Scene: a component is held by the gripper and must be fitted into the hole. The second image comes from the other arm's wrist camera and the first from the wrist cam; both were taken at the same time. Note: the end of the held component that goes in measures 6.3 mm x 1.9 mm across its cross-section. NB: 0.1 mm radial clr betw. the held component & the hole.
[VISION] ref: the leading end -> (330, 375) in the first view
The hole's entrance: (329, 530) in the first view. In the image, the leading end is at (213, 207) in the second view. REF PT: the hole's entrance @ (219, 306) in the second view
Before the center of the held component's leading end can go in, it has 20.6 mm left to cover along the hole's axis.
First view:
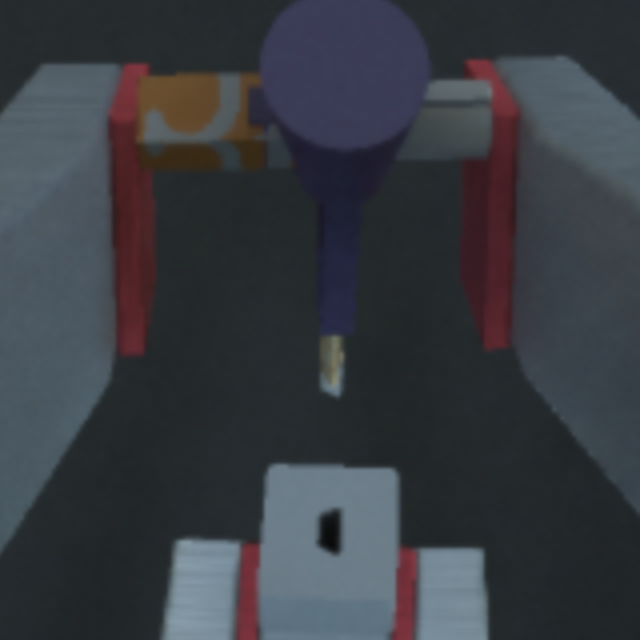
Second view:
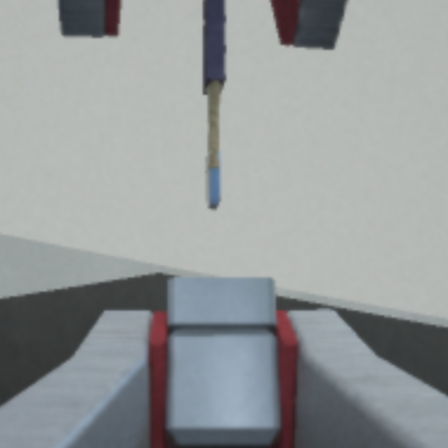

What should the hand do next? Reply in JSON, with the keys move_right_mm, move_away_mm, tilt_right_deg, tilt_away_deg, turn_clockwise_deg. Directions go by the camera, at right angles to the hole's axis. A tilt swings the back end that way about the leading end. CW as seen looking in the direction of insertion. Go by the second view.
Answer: {"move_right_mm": 0.7, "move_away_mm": -5.6, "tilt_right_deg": -1, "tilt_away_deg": 20, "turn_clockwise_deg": 4}
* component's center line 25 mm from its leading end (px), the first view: (335, 272)
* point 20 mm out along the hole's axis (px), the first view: (334, 417)
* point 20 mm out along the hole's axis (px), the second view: (217, 193)
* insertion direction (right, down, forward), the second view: [0.00, 0.87, -0.50]
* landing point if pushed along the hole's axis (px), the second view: (214, 320)
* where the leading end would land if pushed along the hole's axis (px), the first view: (326, 493)
